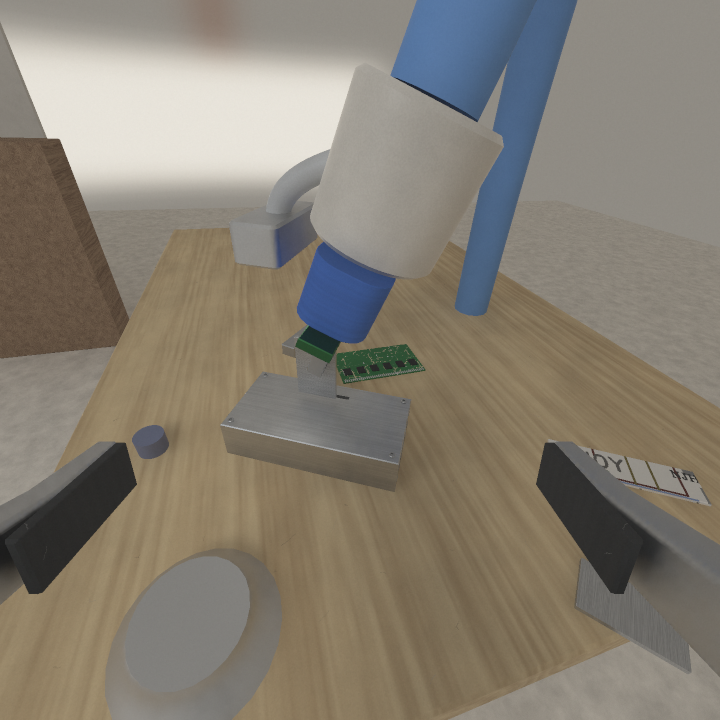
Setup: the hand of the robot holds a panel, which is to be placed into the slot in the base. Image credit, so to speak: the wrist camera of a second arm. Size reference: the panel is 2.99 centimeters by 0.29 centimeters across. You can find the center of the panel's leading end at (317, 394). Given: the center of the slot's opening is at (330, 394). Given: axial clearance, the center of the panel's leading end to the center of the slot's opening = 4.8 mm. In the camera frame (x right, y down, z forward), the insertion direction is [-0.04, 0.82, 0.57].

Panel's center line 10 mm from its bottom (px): (317, 384)
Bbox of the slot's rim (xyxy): [311, 390, 349, 399]
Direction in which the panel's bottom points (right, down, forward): [-0.04, 0.82, 0.57]
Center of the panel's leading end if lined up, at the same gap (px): (330, 390)
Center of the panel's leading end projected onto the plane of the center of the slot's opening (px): (317, 399)
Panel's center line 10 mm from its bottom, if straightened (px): (317, 384)

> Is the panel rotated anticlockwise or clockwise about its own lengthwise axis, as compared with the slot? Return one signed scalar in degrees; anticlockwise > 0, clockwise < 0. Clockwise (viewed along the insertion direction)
0.0

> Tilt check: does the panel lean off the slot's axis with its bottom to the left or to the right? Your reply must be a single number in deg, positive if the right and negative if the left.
0.0

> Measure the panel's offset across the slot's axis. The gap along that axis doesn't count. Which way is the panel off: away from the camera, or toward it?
toward

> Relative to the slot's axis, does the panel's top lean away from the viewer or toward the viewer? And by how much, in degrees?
0.0 degrees
